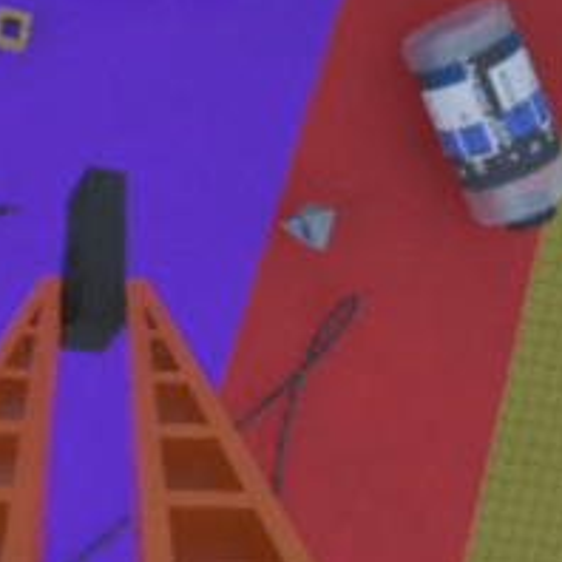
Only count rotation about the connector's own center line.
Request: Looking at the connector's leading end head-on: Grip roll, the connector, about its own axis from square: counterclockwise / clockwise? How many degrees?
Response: 18° counterclockwise
